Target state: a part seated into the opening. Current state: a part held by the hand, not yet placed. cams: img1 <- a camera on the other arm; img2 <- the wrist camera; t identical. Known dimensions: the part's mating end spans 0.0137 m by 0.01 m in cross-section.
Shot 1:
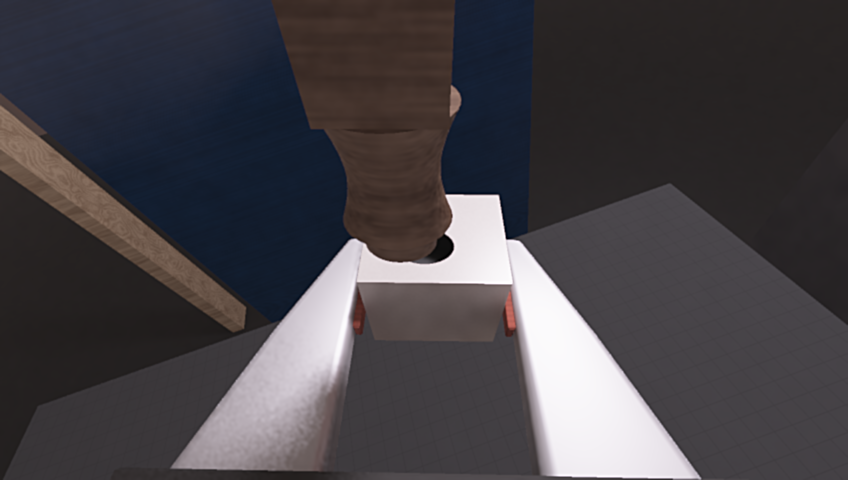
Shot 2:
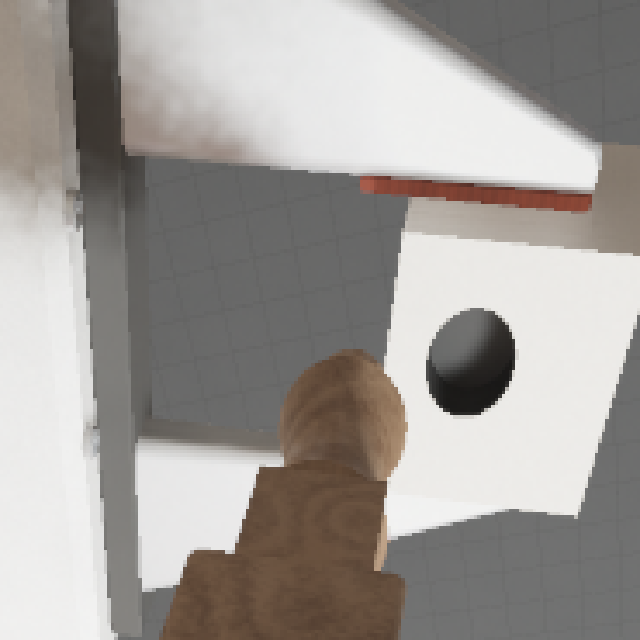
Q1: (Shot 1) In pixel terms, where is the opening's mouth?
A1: (424, 246)
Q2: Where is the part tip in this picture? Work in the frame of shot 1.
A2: (401, 242)
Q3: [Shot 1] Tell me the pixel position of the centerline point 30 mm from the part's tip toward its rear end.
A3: (384, 89)
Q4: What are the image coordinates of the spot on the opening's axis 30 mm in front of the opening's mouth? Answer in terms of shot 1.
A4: (422, 147)
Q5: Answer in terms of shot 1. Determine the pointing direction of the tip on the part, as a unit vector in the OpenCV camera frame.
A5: [0.01, 0.62, 0.78]
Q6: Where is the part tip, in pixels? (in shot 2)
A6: (350, 398)
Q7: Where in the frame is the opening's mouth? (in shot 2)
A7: (470, 364)
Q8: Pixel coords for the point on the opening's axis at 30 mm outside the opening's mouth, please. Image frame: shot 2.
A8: (454, 492)
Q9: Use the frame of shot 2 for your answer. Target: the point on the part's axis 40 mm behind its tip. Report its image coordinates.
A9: (302, 602)
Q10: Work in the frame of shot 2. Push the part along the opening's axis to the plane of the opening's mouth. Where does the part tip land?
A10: (367, 325)
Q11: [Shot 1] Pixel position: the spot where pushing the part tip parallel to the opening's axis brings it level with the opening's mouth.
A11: (406, 293)
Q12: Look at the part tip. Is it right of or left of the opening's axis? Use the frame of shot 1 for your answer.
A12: left
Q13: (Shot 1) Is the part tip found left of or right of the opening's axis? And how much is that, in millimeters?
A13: left, 5.2 mm
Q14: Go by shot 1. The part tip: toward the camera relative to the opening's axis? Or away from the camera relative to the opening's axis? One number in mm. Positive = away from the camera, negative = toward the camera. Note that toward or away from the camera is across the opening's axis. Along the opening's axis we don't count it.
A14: -14.0
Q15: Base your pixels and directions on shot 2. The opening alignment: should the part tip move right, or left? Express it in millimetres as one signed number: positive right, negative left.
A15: 14.5
